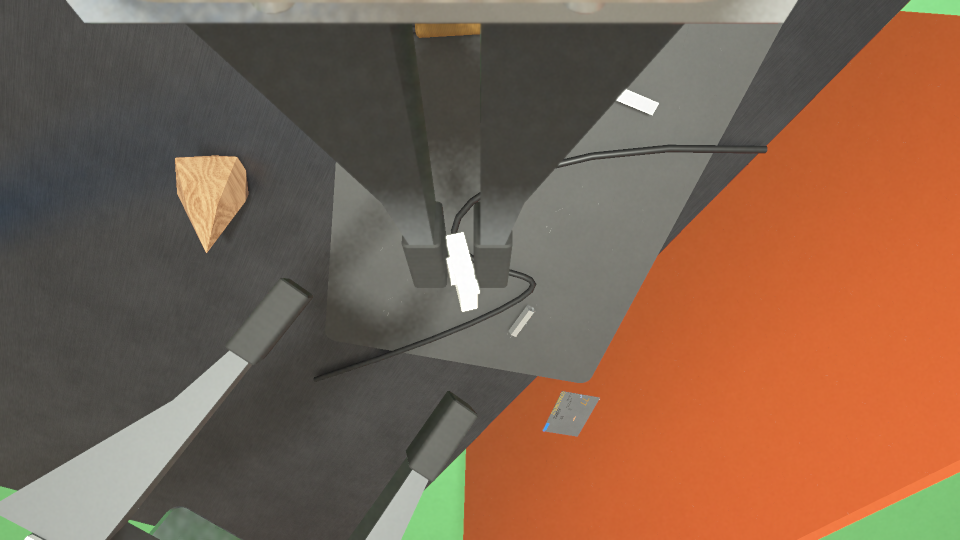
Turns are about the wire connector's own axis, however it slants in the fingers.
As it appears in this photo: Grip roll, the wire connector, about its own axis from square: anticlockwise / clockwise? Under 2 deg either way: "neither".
anticlockwise
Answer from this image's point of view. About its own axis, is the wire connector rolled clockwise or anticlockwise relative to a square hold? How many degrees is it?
anticlockwise, 14 deg
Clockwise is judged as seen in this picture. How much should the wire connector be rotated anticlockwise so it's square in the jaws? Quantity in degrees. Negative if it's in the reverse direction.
-14
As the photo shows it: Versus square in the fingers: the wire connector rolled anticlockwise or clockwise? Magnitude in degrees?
anticlockwise, 14 deg
